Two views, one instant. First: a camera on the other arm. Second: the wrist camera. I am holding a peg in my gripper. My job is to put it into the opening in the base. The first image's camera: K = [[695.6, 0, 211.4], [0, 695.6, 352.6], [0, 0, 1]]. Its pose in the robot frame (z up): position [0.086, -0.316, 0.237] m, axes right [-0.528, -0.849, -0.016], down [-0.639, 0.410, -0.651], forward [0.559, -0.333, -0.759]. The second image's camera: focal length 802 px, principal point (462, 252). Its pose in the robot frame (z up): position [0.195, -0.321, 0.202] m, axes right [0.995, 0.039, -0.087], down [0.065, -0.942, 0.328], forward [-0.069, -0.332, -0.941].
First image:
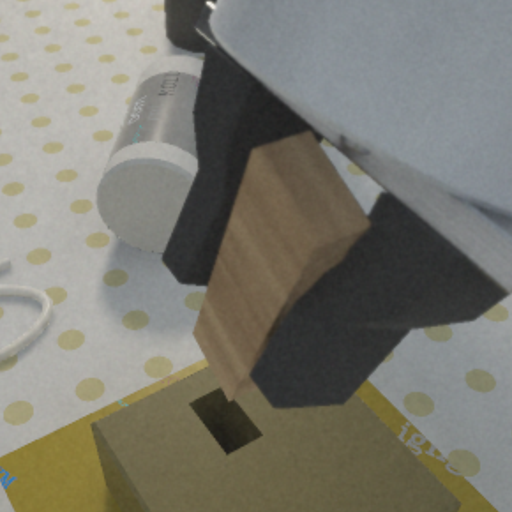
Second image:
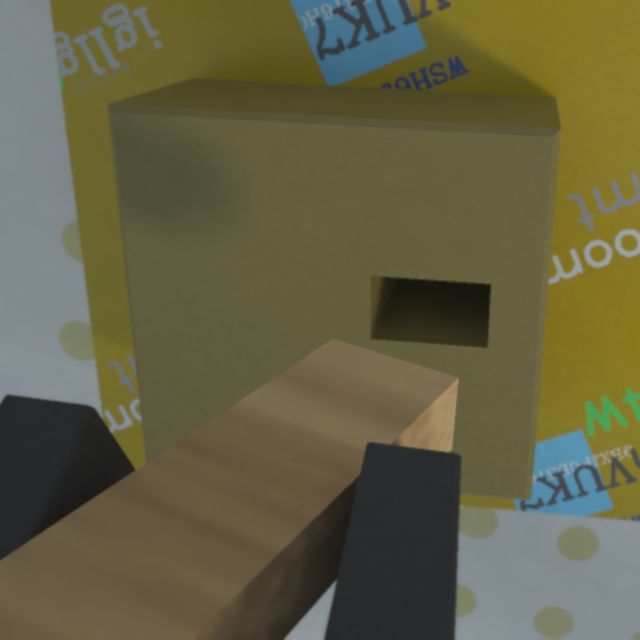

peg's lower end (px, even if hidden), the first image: (229, 360)
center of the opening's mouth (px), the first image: (225, 419)
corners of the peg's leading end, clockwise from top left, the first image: (196, 336), (228, 323), (262, 383), (229, 398)
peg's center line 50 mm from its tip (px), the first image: (279, 255)
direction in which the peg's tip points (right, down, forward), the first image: [-0.16, 0.39, 0.91]
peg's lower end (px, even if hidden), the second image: (394, 390)
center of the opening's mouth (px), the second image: (429, 312)
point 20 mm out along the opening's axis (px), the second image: (412, 366)
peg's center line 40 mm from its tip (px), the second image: (187, 569)
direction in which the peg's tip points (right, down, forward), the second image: [0.42, -0.28, 0.86]
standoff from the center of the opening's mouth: 26.8 mm
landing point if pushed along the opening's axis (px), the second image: (420, 312)
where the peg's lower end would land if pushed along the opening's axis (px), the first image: (228, 422)
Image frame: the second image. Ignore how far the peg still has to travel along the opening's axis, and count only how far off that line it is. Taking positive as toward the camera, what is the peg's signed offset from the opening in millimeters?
-0.7 mm
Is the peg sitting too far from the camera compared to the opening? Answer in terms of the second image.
Yes
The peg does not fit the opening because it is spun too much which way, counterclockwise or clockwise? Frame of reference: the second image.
clockwise
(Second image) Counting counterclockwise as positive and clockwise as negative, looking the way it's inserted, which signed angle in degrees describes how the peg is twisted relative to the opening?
-3°
